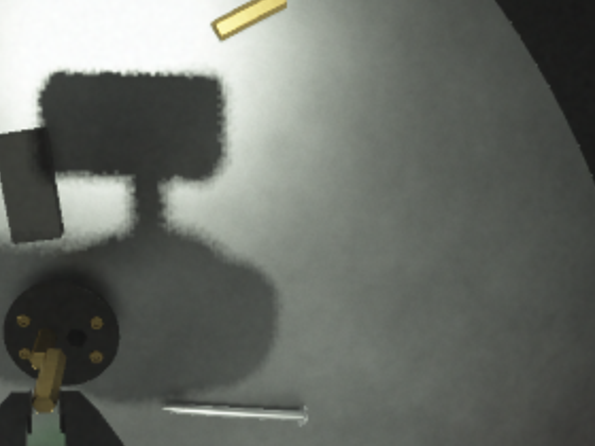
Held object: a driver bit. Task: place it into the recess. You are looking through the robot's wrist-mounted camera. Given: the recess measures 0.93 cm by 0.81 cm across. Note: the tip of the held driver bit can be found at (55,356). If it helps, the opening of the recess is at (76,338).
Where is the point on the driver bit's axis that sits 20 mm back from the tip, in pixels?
(47,387)

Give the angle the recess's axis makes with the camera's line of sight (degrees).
29

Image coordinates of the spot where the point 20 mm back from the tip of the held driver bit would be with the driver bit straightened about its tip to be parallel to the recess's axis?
(47,387)

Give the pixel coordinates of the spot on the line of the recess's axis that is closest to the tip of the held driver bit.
(71,370)

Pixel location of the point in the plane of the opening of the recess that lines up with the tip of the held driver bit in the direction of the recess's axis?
(62,325)

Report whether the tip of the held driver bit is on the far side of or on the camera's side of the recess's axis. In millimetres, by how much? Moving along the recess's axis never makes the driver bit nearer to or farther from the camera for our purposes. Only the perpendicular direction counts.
4.3 mm to the camera's side

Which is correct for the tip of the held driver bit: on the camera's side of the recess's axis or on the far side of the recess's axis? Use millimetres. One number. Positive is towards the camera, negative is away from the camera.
+4.3

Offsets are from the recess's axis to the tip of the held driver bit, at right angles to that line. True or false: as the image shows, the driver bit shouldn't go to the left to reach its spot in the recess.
True

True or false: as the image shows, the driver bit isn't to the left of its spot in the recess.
False

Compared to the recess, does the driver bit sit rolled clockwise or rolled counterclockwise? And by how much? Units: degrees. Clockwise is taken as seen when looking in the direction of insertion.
Hard to tell from this view: probably between 15° clockwise and 14° counterclockwise. I'd look again from closer, or from another side.
